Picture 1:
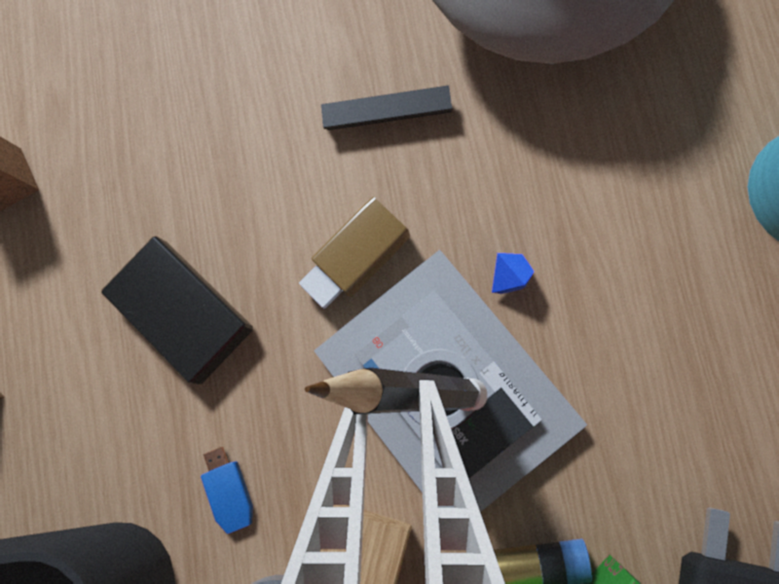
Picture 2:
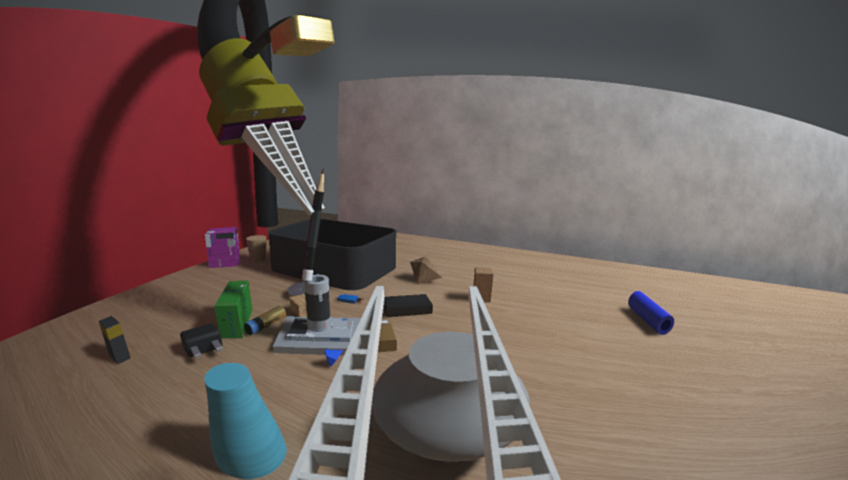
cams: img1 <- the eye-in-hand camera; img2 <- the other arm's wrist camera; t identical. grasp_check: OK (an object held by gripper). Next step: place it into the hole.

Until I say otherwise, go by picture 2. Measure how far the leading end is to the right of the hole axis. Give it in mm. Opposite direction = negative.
-8

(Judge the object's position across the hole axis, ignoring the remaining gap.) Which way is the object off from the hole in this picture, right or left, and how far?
Left, 8 mm

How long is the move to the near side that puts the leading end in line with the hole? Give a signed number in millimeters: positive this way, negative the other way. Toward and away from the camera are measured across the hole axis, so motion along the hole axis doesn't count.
-5

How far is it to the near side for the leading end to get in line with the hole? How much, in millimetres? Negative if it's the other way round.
-5

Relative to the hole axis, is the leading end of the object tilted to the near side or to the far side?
Near side

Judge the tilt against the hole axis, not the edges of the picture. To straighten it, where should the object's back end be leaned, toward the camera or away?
It should be leaned toward the camera.

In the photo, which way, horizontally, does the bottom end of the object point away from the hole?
Left

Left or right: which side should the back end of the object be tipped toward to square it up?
Left
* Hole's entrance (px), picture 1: [439, 389]
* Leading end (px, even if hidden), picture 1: [472, 394]
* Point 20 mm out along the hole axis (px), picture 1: [436, 387]
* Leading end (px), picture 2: [307, 280]
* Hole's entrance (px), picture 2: [315, 278]
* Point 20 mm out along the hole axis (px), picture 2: [314, 258]
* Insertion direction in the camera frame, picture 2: [-0.03, 0.97, 0.26]
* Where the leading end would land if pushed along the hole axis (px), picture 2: [307, 281]
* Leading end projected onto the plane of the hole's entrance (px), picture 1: [472, 394]
